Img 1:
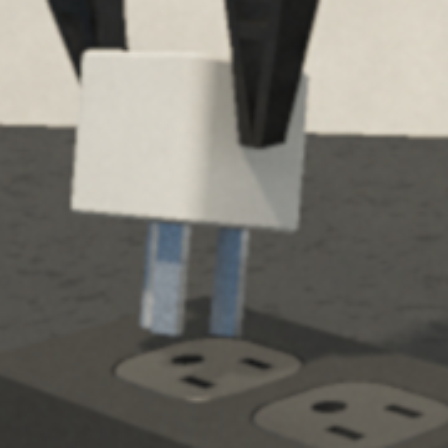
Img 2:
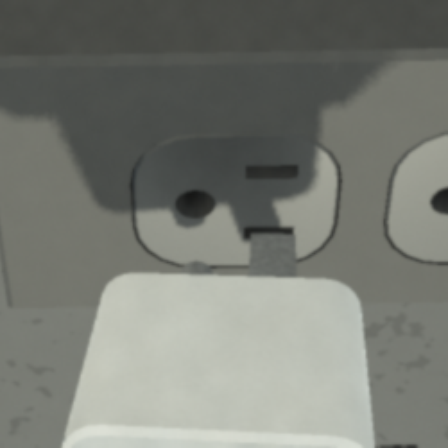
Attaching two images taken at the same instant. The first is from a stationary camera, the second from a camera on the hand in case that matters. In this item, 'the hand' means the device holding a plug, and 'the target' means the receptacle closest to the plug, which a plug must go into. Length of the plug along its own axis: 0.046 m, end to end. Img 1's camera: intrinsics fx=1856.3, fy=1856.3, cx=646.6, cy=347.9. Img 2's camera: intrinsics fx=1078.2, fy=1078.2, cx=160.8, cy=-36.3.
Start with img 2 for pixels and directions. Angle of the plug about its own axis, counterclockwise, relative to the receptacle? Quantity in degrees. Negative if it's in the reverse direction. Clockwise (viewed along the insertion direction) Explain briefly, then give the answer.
Across its tip, its midline runs from (181, 272) to (295, 276)
Matched to the receptacle, that would run from (181, 270) to (295, 277)
So it's rolled about 2° counterclockwise
Final answer: 2
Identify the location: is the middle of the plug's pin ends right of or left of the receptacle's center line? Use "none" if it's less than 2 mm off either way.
none
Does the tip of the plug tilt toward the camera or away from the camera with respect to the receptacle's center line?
away
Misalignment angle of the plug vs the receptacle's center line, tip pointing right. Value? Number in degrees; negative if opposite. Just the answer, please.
5
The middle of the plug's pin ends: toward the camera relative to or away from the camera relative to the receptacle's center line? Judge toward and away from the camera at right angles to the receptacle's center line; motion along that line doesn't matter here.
away
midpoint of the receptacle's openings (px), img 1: (208, 366)
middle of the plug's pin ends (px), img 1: (176, 333)
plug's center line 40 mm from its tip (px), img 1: (194, 100)
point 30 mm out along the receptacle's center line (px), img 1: (196, 200)
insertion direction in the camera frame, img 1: [0.00, 0.95, 0.32]
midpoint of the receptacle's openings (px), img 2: (235, 203)
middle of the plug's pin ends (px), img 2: (238, 274)
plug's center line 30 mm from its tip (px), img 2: (226, 425)
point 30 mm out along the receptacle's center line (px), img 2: (248, 384)
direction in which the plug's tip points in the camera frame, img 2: [0.11, -0.32, 0.94]
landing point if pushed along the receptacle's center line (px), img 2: (235, 233)
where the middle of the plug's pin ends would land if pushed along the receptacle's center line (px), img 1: (179, 375)
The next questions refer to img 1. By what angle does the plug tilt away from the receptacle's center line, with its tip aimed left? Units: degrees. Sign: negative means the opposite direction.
9
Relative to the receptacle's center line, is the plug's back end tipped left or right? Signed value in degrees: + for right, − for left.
9
